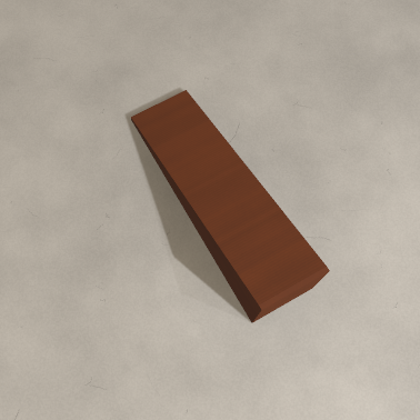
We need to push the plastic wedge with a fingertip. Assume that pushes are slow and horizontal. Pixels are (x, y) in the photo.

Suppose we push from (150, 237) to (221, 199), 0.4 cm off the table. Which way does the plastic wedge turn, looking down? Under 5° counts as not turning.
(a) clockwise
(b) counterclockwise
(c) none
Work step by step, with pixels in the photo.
In the photo, it goes mostly right.
The center of mass is at (236, 219). Projected to the push's height, it's at (234, 224).
The push's line passes above the center of mass.
Pushing right, above the center of mass, turns it clockwise.
Answer: a
